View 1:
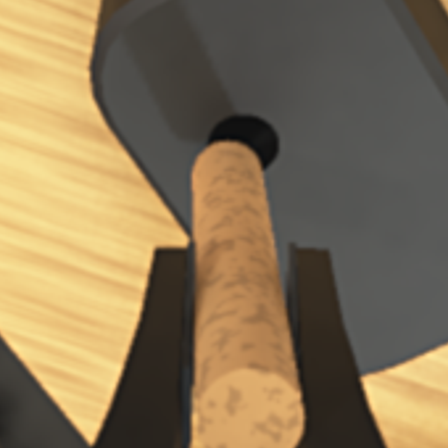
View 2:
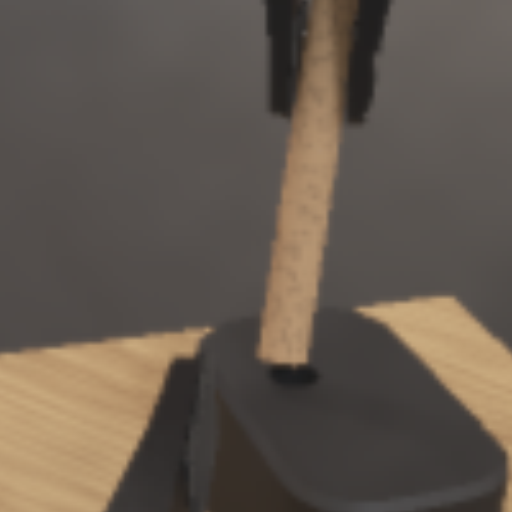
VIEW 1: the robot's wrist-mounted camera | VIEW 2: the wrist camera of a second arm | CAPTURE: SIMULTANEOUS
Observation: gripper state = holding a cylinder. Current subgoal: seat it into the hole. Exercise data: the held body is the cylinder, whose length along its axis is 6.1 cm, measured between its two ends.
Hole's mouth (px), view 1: (243, 145)
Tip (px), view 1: (227, 175)
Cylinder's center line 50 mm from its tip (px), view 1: (244, 356)
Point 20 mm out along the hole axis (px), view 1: (242, 261)
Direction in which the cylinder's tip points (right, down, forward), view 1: [-0.03, -0.18, 0.98]
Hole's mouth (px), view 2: (293, 374)
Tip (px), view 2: (282, 358)
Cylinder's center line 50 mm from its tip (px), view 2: (334, 12)
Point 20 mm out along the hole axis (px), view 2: (303, 250)
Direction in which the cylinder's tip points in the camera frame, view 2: [-0.15, 0.99, 0.07]
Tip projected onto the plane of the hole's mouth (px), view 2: (280, 378)
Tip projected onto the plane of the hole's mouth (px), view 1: (227, 157)
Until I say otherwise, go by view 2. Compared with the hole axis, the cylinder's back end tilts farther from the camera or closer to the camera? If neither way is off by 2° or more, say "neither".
Farther
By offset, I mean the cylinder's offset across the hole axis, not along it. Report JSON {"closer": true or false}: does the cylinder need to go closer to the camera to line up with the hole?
{"closer": false}
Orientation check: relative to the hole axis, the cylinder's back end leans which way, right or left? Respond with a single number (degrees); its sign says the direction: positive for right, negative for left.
4
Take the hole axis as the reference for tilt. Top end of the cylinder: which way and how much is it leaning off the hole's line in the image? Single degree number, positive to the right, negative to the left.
4°
